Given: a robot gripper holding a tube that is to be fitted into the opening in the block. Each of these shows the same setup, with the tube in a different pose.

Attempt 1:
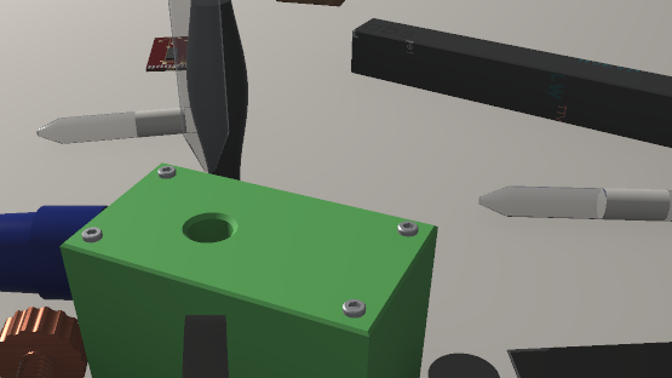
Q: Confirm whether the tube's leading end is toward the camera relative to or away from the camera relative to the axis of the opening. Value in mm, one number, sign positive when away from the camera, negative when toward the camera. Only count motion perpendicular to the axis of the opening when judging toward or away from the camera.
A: 7.2

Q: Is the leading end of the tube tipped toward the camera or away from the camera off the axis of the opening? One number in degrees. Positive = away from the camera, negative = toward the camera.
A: 0

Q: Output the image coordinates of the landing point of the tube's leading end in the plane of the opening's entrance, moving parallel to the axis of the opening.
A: (213, 210)

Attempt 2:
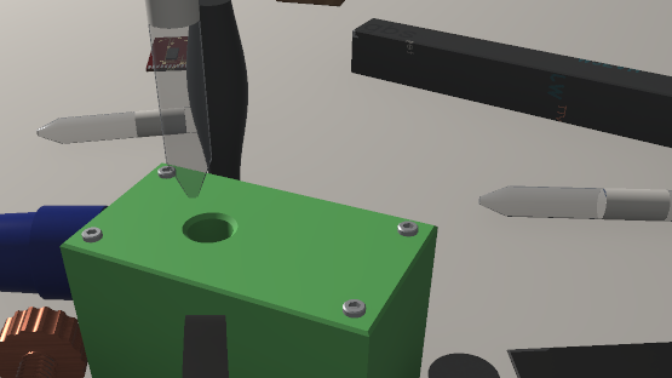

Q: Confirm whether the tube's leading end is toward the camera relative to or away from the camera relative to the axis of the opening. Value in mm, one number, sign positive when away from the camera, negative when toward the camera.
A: 4.4

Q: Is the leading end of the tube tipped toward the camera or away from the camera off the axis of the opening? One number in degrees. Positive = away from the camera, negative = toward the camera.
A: 0

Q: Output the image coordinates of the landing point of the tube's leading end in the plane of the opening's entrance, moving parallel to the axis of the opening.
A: (195, 218)

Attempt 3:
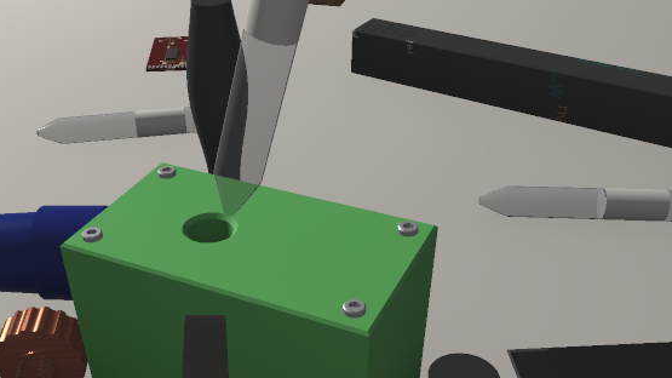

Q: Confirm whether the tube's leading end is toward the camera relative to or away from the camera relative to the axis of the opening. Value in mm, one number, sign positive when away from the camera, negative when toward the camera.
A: -8.7

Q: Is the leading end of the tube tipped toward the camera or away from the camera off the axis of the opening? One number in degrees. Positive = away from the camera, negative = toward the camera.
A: 3

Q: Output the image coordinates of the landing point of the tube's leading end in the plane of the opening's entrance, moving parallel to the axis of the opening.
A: (232, 246)

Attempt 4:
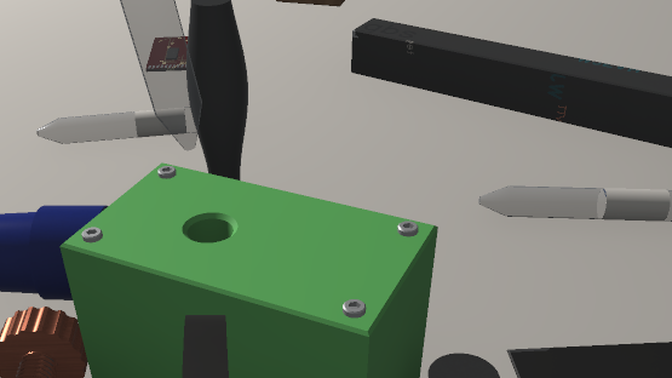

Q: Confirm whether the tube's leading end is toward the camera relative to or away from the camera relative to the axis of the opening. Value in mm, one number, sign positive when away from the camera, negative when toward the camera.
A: 2.2

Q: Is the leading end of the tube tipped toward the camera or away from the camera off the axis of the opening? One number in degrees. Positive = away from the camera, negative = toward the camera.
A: -3

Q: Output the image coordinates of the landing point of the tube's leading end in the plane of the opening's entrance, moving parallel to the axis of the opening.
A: (198, 223)

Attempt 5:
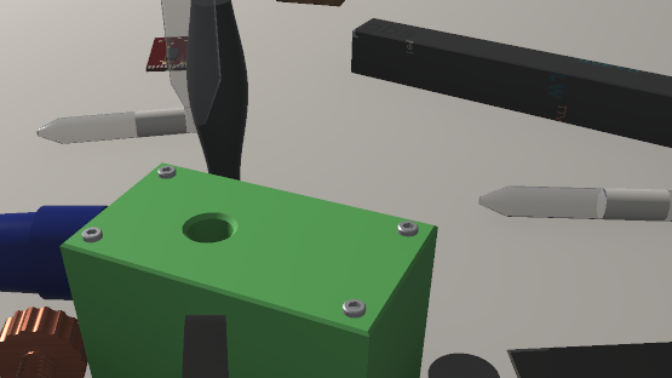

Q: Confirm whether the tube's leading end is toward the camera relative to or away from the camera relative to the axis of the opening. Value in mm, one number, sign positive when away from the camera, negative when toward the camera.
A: 0.0

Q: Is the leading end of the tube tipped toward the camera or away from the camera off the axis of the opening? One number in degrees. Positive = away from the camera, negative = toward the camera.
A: 0

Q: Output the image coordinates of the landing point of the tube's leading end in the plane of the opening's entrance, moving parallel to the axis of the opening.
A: (209, 227)

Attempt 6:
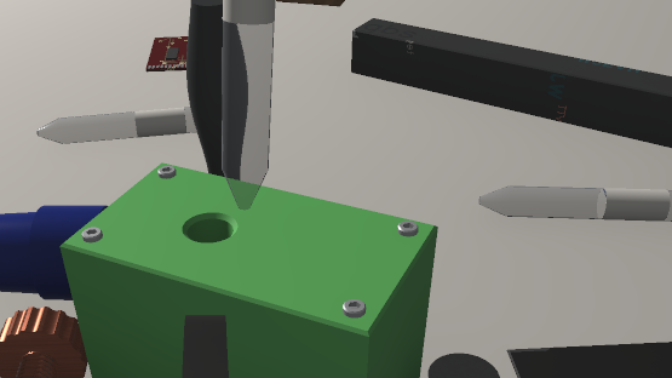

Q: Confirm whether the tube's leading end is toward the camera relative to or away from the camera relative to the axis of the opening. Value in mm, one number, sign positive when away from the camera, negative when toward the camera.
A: -2.5

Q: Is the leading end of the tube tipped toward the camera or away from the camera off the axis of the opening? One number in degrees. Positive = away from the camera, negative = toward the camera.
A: -9

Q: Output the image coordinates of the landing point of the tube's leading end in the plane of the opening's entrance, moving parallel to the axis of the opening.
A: (245, 230)

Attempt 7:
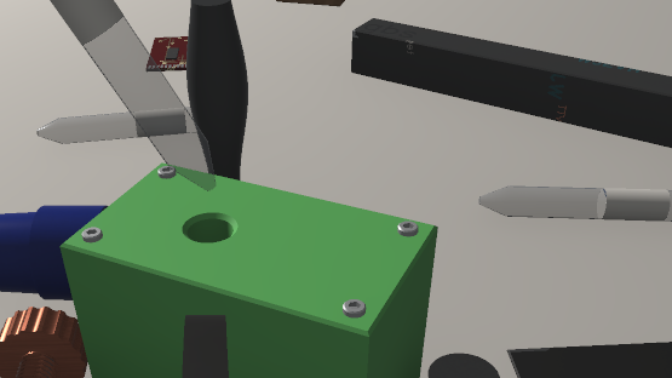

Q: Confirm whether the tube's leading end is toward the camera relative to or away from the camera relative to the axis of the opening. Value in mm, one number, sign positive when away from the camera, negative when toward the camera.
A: 1.4

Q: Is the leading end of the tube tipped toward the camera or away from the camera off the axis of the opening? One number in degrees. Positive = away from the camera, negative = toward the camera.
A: -8

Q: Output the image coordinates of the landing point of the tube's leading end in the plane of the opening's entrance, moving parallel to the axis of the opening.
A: (214, 223)

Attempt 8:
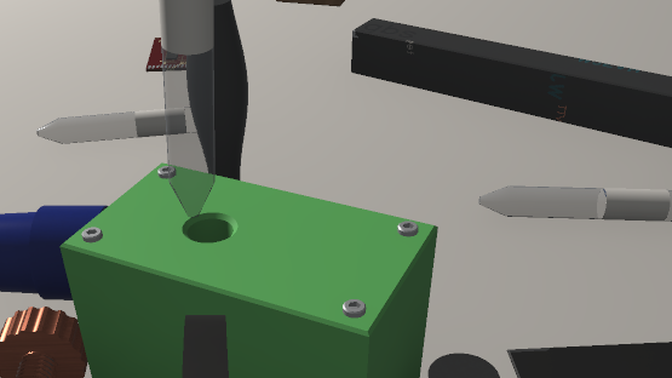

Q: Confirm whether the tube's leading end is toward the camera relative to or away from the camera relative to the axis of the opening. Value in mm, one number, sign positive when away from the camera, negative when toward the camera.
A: 1.7

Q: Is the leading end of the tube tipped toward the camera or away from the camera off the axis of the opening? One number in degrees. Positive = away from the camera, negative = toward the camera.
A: 2

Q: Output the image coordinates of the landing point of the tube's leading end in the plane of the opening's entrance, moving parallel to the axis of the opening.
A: (194, 224)
